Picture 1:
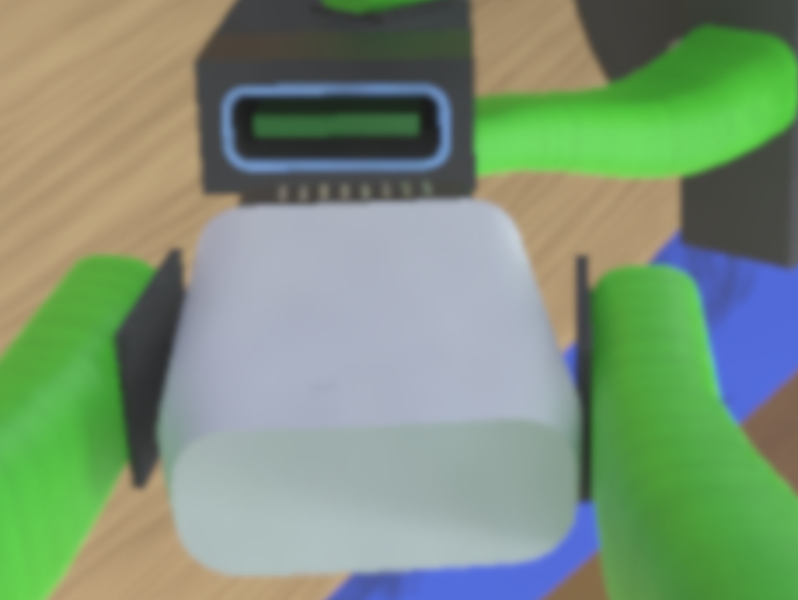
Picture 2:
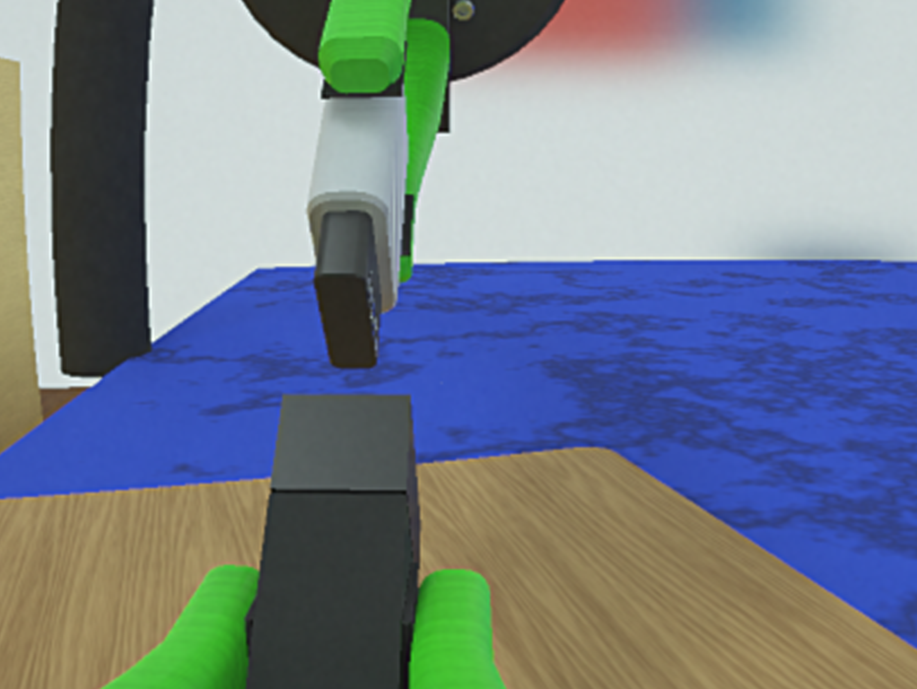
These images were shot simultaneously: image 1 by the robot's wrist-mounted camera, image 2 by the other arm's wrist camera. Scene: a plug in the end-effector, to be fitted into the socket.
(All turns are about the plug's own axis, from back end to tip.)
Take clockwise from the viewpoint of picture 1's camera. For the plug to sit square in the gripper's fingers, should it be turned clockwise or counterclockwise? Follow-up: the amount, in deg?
0°
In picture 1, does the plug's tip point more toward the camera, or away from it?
Away
